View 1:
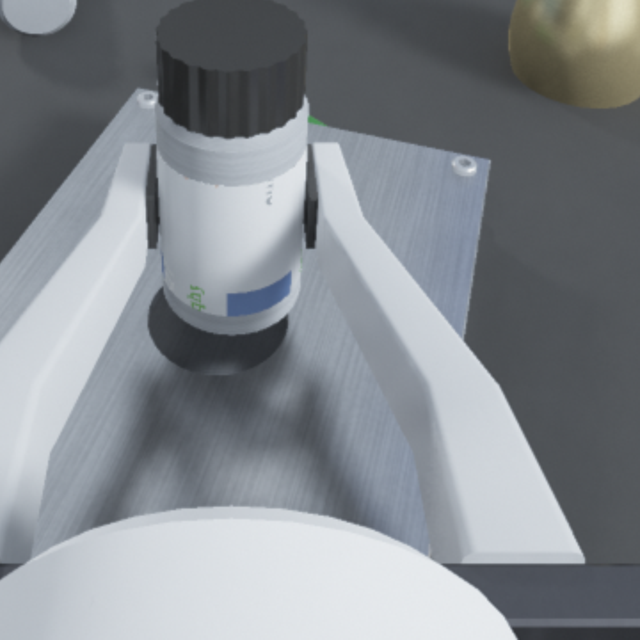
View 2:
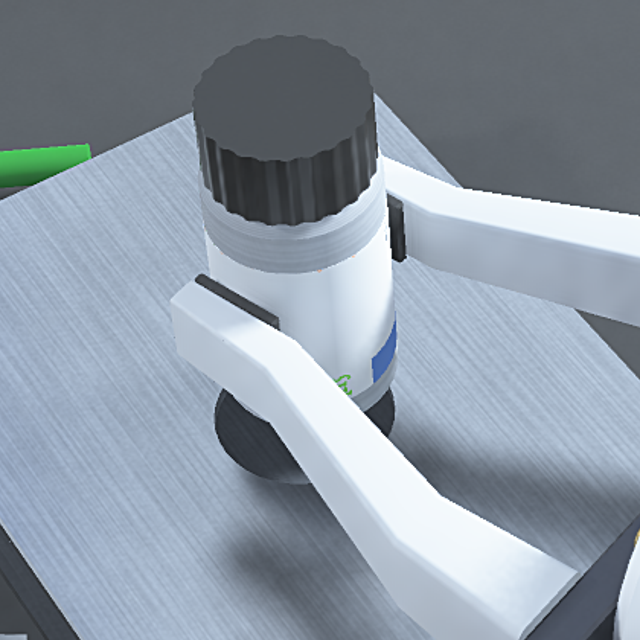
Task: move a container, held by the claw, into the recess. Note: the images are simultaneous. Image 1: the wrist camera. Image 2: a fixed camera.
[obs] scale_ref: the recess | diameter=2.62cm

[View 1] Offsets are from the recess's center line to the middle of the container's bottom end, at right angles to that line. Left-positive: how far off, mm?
-2.5 mm
